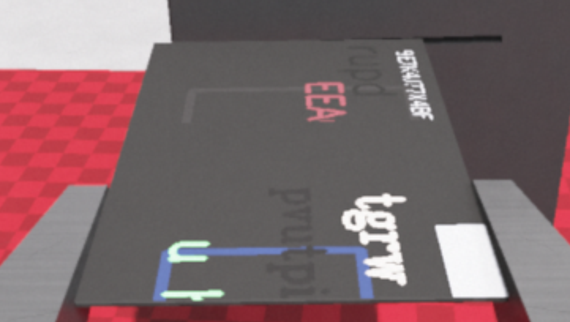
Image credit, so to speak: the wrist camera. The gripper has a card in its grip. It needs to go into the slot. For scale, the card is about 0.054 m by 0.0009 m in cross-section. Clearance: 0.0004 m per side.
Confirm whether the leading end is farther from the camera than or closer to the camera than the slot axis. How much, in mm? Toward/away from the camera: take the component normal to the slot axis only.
4 mm closer
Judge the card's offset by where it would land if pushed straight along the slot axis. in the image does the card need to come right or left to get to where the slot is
right
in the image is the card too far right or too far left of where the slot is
too far left
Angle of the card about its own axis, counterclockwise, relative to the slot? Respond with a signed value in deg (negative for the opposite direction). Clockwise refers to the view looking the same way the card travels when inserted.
-1
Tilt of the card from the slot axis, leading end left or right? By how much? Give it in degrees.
0°
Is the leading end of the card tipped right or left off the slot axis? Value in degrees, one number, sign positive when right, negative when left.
0
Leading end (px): [288, 42]
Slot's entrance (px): [368, 42]
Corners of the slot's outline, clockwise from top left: [238, 41], [499, 35], [498, 43], [238, 49]
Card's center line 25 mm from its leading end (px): [288, 94]
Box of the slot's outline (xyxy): [238, 35, 499, 49]
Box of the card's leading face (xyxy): [160, 38, 415, 46]
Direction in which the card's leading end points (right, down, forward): [0.00, -0.55, 0.84]
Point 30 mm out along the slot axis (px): [381, 105]
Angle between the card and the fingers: 0°
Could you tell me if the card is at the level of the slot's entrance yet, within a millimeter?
No
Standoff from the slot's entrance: 4 mm
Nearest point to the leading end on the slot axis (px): [369, 49]
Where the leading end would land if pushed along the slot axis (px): [287, 35]
